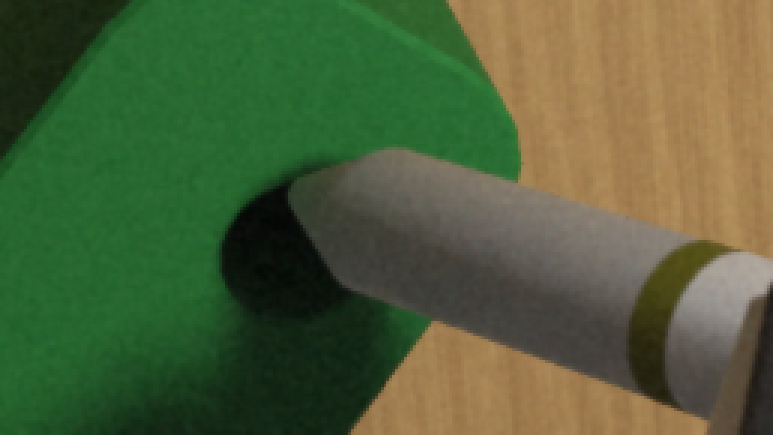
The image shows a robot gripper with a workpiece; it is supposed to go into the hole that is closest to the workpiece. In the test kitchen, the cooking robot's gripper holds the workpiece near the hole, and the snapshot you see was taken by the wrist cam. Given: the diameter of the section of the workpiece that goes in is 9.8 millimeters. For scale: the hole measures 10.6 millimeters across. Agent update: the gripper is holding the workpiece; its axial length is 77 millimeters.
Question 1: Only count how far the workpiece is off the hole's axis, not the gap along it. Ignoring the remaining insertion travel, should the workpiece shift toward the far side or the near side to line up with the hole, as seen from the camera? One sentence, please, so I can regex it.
It should shift toward the far side.
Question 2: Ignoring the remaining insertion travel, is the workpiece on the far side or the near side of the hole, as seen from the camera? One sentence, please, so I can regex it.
It is on the near side.
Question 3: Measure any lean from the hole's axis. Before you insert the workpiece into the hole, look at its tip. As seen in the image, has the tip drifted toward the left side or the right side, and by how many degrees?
The left side, 29 degrees
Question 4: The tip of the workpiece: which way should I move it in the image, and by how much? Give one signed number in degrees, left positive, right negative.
-29°
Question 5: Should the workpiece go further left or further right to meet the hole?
left
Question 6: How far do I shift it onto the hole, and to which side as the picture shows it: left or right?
1.5 mm to the left
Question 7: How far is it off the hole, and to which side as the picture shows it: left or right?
1.5 mm to the right
